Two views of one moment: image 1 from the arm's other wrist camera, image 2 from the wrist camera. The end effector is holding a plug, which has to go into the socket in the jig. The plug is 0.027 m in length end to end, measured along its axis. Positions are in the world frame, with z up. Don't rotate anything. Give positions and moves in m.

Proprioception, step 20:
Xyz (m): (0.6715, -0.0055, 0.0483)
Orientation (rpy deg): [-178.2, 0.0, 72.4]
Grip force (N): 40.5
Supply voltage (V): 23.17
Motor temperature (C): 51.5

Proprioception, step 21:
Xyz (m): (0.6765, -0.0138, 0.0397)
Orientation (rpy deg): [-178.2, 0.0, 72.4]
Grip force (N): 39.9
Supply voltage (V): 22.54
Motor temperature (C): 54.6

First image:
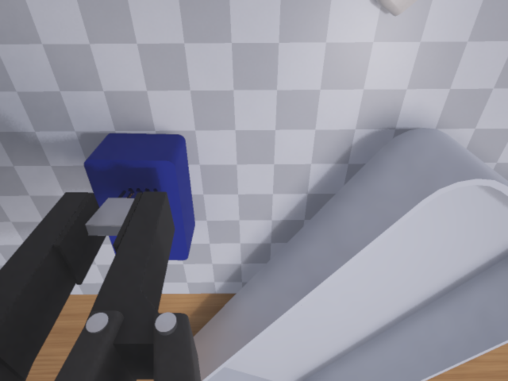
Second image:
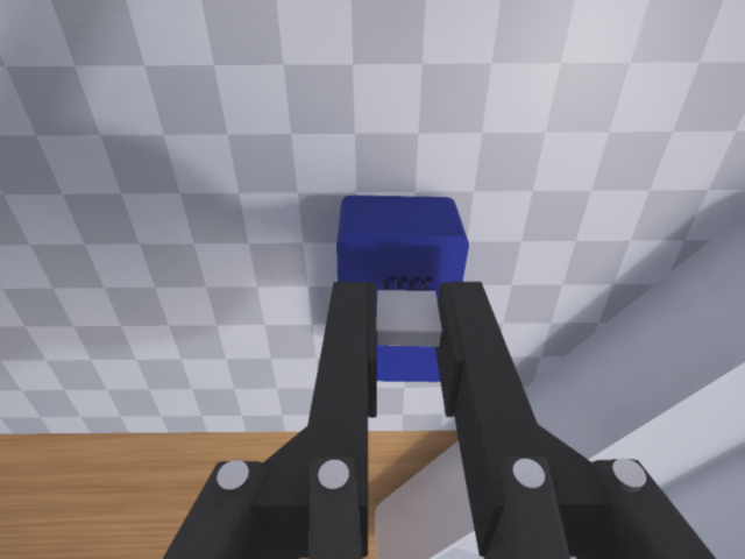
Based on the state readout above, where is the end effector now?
(0.6765, -0.0138, 0.0397)
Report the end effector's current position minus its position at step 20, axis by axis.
(0.0050, -0.0083, -0.0086)
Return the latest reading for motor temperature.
54.6 C
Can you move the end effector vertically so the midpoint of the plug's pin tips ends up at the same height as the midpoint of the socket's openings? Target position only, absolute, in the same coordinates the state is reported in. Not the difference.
(0.6765, -0.0138, 0.0380)
